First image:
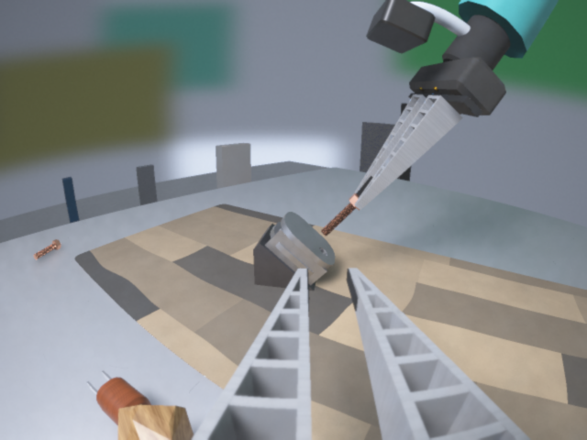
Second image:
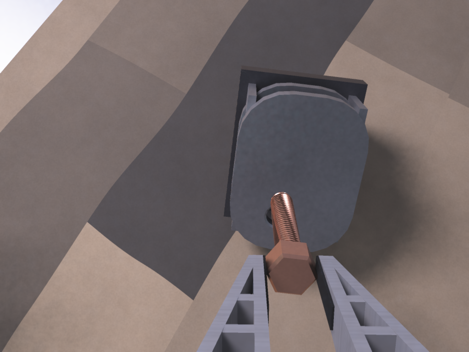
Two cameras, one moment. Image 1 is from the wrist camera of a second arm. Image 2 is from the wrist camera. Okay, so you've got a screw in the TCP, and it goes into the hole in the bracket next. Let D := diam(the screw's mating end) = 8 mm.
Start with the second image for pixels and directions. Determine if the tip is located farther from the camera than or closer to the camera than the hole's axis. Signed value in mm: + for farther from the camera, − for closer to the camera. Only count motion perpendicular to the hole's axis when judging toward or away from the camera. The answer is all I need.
-13.0

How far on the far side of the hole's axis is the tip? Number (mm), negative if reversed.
-13.0

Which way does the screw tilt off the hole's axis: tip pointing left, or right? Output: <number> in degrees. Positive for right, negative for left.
0

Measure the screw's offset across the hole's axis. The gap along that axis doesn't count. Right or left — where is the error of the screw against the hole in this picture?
Right

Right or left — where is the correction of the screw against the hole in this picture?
Left

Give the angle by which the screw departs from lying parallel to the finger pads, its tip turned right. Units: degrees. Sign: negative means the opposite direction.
0
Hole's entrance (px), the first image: (323, 251)
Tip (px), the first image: (323, 233)
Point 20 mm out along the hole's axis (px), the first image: (338, 237)
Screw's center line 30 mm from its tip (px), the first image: (347, 210)
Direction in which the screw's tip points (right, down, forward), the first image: [-0.66, 0.66, 0.35]
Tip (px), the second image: (281, 201)
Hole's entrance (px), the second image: (277, 217)
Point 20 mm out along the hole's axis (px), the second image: (280, 243)
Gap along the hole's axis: 13.8 mm
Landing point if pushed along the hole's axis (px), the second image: (279, 186)
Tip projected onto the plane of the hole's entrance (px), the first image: (313, 242)

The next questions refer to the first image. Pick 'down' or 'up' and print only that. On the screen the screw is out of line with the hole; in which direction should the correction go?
down

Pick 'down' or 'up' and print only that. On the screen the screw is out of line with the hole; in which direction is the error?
up

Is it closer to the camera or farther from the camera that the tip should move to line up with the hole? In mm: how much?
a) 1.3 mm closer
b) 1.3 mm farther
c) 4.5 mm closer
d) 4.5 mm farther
d

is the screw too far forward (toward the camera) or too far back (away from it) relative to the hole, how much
too far forward, 4.5 mm
